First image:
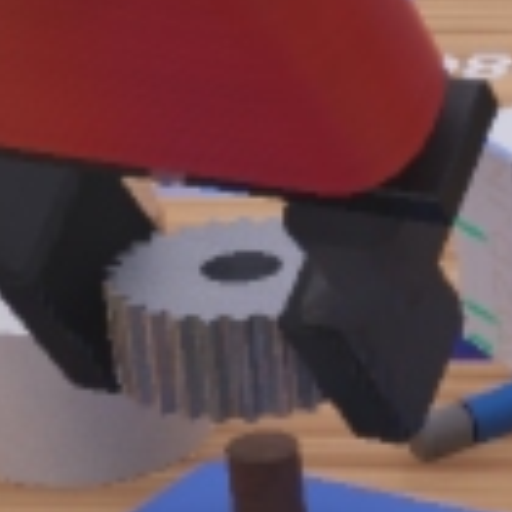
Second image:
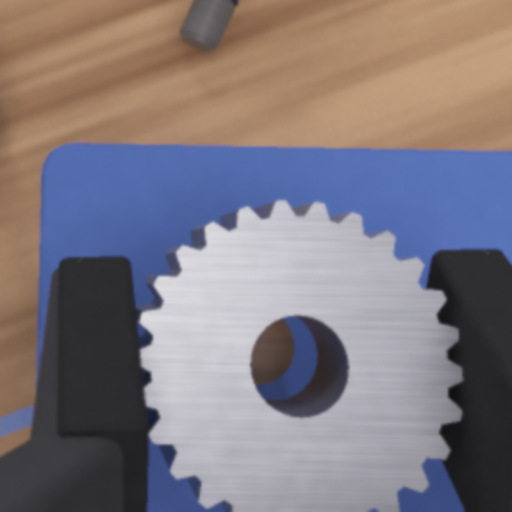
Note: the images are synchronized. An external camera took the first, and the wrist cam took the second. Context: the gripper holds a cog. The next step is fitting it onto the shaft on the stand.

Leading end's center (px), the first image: (252,366)
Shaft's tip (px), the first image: (262,446)
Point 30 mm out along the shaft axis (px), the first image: (241,246)
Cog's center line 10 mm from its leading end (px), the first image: (245,299)
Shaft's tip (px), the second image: (257,345)
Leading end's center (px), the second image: (273,354)
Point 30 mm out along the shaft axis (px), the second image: (308,368)
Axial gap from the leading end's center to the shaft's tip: 12 mm
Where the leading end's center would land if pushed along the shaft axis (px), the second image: (255,346)
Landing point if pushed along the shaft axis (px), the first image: (260,446)
